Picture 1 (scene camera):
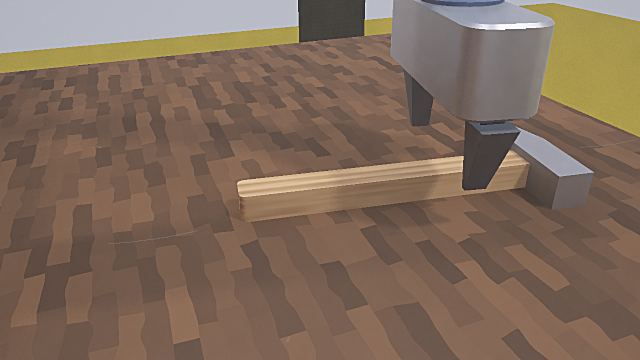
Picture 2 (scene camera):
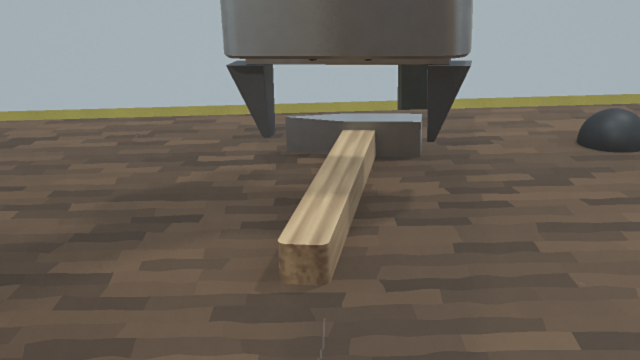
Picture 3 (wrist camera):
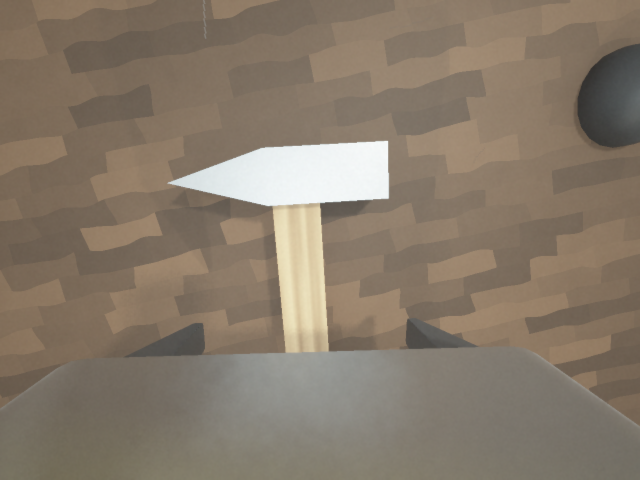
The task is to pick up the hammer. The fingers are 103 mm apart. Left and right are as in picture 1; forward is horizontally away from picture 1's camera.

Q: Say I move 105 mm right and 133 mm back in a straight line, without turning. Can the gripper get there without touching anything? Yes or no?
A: Yes
